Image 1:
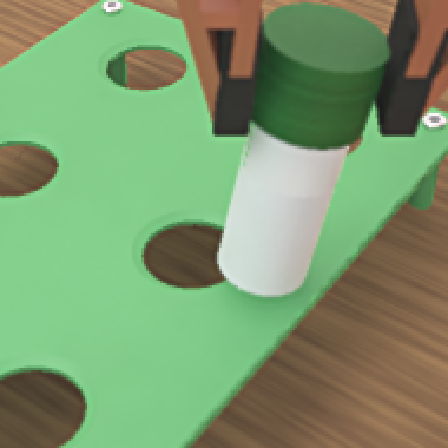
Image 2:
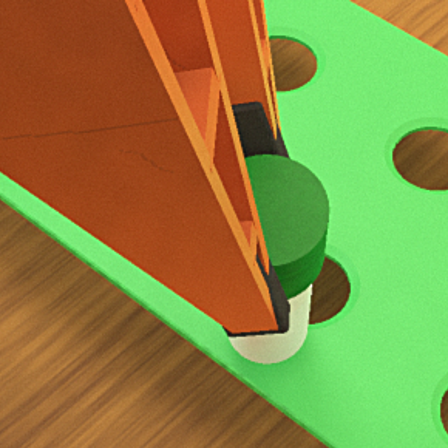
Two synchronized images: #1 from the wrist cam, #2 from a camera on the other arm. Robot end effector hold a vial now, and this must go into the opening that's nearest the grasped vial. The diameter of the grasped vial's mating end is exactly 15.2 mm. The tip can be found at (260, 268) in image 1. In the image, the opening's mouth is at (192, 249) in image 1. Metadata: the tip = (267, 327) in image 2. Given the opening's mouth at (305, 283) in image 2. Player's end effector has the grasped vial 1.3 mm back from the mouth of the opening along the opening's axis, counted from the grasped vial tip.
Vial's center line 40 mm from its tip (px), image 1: (318, 68)
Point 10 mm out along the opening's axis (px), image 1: (191, 205)
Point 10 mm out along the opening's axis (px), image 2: (307, 252)
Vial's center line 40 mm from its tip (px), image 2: (266, 226)
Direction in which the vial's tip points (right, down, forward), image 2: [0.01, 0.34, 0.94]
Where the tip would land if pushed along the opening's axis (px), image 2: (267, 331)
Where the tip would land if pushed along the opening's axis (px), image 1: (260, 274)
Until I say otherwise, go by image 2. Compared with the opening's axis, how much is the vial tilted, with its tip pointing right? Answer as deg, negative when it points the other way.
0
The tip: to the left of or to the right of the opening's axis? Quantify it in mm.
Left, 7 mm
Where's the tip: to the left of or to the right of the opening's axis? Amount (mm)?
Left, 7 mm
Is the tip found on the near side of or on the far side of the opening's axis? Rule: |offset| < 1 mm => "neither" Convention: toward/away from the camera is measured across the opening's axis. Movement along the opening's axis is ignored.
Near side
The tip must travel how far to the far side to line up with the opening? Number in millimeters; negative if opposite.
+11
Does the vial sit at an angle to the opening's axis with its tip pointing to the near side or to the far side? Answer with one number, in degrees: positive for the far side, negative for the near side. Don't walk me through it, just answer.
+10
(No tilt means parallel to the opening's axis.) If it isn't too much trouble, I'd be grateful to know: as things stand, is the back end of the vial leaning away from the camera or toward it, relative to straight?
Toward
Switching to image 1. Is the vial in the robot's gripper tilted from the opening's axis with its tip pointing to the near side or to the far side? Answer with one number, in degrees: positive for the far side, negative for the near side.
-1
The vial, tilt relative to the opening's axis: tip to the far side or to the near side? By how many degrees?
Near side, 1 degree
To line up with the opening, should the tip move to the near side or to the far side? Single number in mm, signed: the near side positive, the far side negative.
-6
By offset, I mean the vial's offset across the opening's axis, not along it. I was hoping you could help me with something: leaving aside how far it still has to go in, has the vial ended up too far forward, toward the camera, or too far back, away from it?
forward
